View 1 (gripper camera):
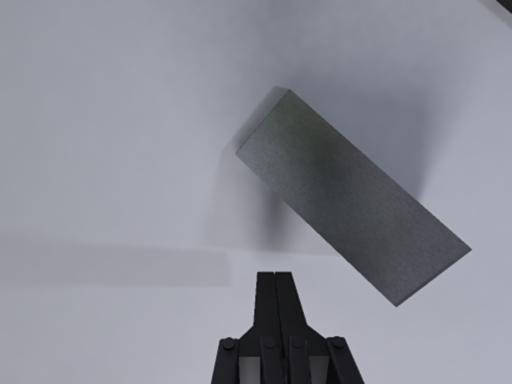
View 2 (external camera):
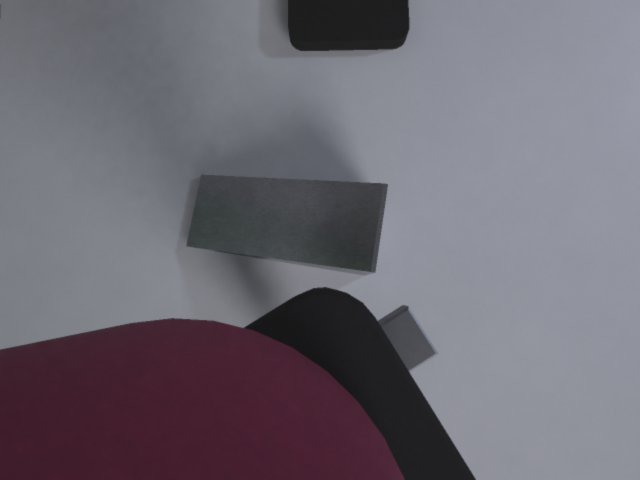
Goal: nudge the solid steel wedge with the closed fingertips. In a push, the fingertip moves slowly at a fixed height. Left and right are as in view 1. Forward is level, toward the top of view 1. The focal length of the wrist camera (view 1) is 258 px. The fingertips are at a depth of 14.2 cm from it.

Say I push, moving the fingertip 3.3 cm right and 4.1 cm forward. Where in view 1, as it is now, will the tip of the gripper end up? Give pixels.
[342, 222]

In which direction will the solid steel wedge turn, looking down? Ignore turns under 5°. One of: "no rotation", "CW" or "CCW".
no rotation
